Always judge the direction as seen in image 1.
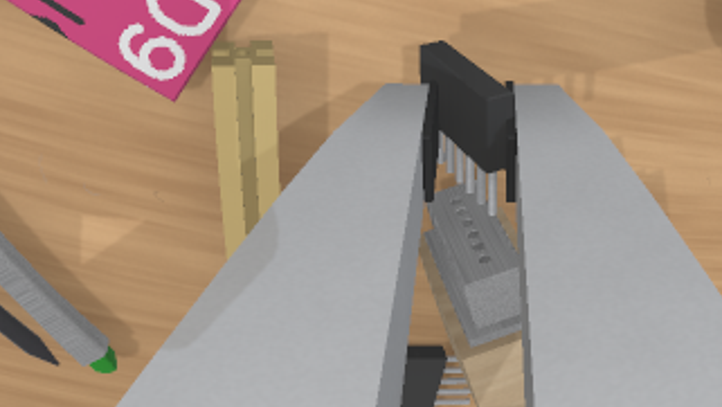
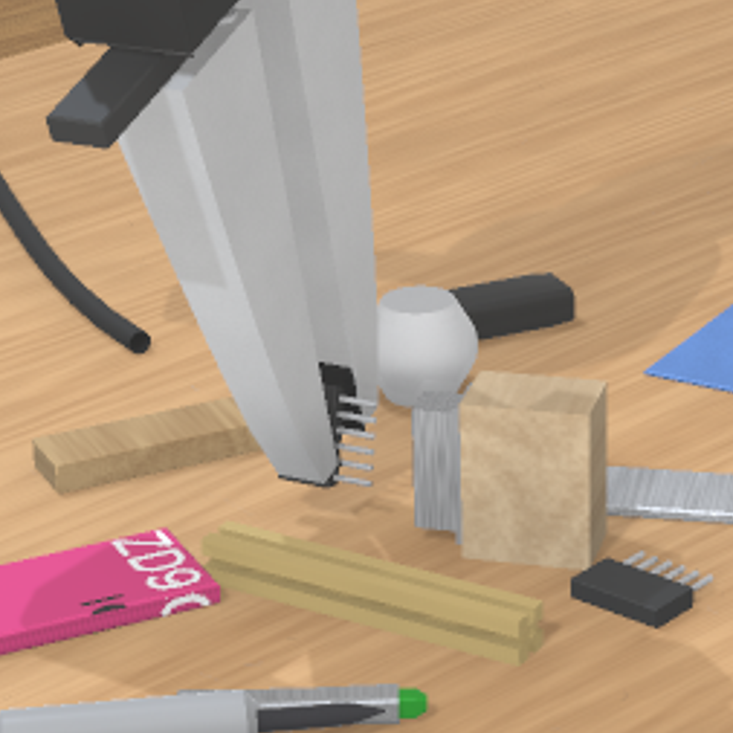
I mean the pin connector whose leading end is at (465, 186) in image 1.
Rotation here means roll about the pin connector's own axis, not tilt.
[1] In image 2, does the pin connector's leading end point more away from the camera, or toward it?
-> Toward
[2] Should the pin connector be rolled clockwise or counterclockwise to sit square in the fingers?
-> Clockwise
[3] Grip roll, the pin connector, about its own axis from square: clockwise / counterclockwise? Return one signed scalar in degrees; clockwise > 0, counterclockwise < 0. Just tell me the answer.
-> -30
